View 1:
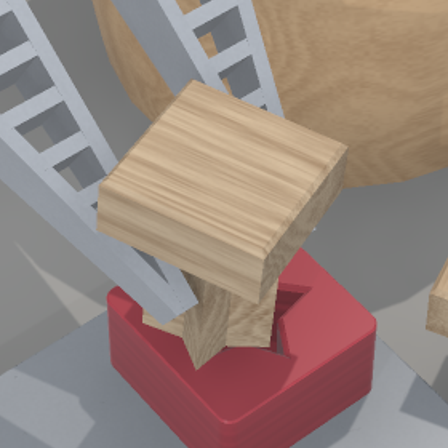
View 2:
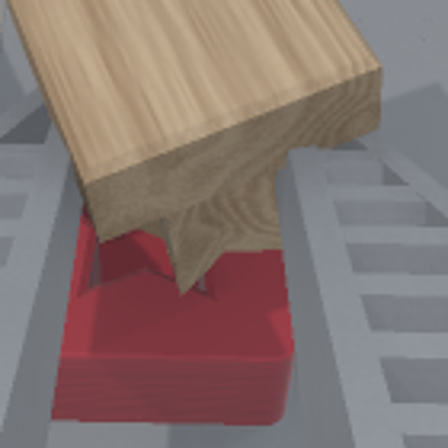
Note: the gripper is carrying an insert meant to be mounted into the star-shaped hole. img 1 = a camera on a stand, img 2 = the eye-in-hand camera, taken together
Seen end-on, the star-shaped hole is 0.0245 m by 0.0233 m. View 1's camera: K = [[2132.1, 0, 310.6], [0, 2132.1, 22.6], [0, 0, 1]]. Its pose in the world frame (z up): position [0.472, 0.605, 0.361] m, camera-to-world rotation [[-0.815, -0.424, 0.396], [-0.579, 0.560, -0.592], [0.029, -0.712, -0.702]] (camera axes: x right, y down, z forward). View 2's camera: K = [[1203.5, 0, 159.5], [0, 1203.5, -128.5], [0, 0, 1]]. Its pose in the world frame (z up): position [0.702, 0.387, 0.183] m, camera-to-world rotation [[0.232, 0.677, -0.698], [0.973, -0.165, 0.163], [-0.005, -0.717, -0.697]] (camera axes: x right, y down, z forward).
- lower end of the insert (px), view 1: x=209, y=319
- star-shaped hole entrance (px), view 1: x=241, y=308
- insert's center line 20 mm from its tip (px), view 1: x=217, y=246
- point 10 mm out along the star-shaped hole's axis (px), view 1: x=241, y=275
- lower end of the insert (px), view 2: x=204, y=206
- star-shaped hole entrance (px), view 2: x=148, y=213
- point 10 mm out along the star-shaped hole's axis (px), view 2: x=148, y=172
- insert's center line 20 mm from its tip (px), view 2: x=191, y=119
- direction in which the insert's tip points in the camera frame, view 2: [0.10, 0.71, 0.69]
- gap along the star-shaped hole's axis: 2.5 mm
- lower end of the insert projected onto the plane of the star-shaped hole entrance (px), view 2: x=203, y=216
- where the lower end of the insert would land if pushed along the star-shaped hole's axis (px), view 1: x=209, y=327

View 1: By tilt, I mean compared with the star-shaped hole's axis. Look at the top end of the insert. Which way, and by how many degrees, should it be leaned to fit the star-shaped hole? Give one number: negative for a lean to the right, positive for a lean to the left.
+4°

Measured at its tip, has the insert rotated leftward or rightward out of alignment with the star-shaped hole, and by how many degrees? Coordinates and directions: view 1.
Leftward, 4°

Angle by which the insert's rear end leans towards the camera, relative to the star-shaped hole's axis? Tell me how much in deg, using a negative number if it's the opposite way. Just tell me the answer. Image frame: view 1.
-3

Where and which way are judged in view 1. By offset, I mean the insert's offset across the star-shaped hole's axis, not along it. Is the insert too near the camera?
Yes

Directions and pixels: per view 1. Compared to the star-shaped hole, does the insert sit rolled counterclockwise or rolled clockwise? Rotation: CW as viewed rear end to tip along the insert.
counterclockwise
